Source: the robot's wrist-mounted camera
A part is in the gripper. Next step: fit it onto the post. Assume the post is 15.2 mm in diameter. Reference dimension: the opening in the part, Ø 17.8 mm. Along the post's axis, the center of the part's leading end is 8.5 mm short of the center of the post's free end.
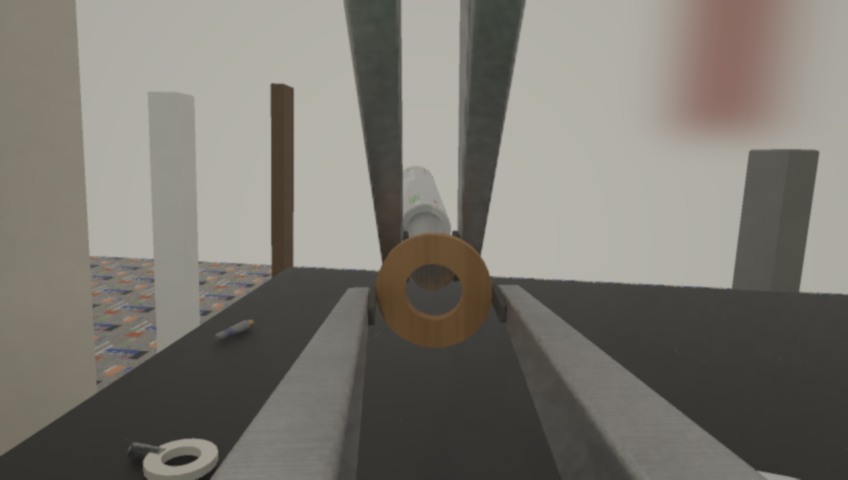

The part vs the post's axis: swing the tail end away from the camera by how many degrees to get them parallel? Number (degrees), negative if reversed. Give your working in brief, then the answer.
Leading end at [434, 288]
10 mm back along its center line: [432, 297]
If it were straight, that would be at [436, 300]
The difference has a component of 3.8 px toward the camera
At about 3.16 px/mm, that's 3.8 / 3.16 = 1.2 mm
Its tail end leans asin(1.2 / 10) = 7° that way, so its leading end points away from the camera
Final answer: 7

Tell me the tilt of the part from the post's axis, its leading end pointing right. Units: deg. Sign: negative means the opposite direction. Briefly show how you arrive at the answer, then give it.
Leading end at [434, 288]
10 mm back along its center line: [432, 297]
If it were straight, that would be at [436, 300]
The difference has a component of 3.8 px left
At about 3.4 px/mm, that's 3.8 / 3.4 = 1.1 mm
Its tail end leans asin(1.1 / 10) = 6° that way, so its leading end points right
Final answer: 6

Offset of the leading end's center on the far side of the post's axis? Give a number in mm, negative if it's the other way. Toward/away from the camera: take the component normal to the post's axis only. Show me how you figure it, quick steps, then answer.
Leading end at [434, 288], post at [432, 268]
Gap along the axis ≈ 8.5 mm
Pushed straight on, it lands at [432, 278]
Its miss has a component of 10.1 px away from the camera
Scale that way ≈ 2.89 px/mm
Offset = 10.1 / 2.89 = 3.5 mm
Final answer: 3.5
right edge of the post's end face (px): [455, 264]
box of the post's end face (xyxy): [409, 246, 456, 290]
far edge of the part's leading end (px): [444, 341]
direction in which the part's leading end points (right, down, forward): [0.08, -0.19, 0.98]
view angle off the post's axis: 20°
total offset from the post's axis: 3.6 mm
